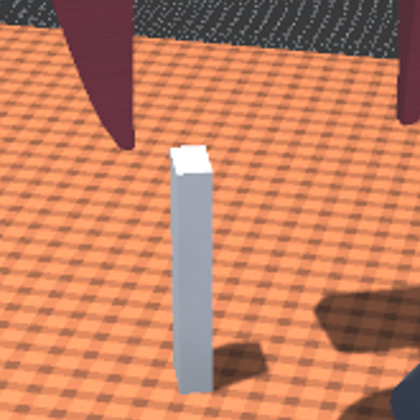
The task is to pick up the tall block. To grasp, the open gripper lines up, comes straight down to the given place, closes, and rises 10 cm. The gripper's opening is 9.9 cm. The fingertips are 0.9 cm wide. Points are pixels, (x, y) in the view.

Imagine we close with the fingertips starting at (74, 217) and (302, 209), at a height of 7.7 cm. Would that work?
Yes.
